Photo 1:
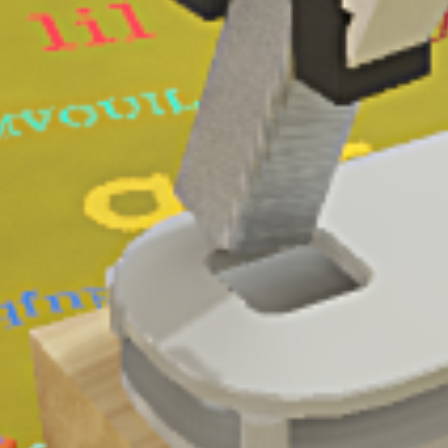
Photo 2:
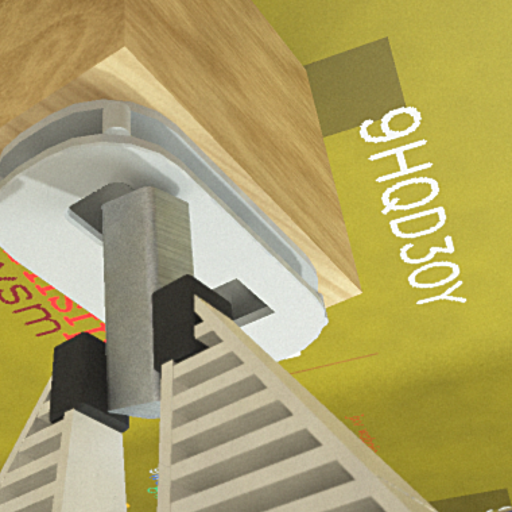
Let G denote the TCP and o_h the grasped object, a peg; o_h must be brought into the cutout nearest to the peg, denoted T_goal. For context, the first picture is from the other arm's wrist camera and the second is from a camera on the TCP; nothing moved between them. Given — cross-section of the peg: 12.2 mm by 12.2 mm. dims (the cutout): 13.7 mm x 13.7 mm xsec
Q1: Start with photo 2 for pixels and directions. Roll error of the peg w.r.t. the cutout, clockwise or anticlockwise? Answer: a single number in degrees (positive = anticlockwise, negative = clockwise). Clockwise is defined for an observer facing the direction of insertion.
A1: +5
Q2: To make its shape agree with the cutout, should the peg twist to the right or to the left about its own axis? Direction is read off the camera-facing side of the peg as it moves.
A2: right
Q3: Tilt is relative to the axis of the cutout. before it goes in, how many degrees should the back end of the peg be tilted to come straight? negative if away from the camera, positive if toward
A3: +18°
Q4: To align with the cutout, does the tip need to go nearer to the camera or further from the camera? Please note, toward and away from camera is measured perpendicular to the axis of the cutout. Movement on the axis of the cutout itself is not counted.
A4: further
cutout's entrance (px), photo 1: [289, 268]
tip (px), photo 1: [242, 215]
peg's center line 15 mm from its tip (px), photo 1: [282, 92]
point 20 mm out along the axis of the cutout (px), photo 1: [284, 93]
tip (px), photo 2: [145, 205]
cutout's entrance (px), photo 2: [113, 216]
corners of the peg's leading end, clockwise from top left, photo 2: [97, 206], [148, 184], [193, 204], [142, 224]
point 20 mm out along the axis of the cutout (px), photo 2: [113, 304]
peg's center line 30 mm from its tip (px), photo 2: [154, 372]
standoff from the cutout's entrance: 3 mm
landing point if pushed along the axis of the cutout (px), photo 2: [145, 194]
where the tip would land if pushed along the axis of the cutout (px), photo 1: [243, 236]
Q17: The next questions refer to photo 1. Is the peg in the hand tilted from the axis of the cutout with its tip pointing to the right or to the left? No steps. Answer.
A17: left
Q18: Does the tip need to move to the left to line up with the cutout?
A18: no
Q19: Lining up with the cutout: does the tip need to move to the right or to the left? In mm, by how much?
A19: right, 5 mm
